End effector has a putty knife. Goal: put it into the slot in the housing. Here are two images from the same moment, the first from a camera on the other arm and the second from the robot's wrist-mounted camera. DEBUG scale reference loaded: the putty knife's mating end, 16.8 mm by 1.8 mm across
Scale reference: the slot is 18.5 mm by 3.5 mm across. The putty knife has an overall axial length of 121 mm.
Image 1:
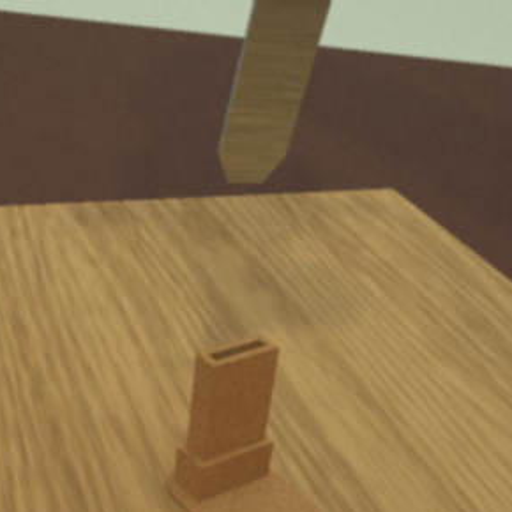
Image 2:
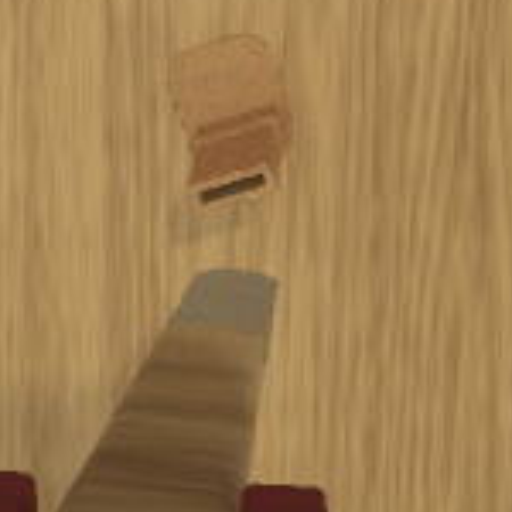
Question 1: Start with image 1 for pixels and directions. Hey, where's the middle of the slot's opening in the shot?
(238, 349)
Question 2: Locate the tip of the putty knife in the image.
(244, 181)
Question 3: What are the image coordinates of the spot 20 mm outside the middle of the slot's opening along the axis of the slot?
(246, 285)
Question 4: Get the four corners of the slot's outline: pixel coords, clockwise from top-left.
(208, 354), (259, 339), (267, 344), (216, 359)
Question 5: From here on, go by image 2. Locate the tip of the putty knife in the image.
(240, 272)
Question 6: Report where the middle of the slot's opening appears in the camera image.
(231, 189)
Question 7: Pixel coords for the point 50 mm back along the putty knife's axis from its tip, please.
(215, 343)
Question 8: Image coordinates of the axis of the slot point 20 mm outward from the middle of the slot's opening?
(226, 220)
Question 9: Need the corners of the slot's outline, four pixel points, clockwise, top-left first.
(197, 192), (262, 173), (266, 185), (201, 204)
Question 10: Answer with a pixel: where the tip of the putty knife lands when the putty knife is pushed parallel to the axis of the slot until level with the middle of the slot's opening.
(251, 182)
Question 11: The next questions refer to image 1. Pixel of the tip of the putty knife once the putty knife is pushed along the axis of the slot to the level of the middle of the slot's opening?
(222, 354)
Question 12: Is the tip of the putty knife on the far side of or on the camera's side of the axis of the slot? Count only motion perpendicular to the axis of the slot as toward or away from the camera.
Camera's side
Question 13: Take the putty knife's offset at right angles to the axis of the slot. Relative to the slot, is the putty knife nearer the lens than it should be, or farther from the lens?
Nearer
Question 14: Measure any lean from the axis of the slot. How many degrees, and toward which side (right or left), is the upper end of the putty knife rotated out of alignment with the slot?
7° to the right
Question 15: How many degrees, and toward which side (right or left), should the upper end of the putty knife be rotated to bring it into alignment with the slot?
7° to the left
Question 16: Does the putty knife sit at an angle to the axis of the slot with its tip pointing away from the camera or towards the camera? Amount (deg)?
Away, 14 degrees
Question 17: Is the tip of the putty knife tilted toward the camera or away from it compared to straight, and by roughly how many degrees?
Away from the camera, 14°
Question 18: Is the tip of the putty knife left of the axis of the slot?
Yes
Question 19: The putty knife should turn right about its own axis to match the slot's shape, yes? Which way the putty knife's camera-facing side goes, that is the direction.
Yes
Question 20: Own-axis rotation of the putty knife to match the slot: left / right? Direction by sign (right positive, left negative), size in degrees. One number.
22
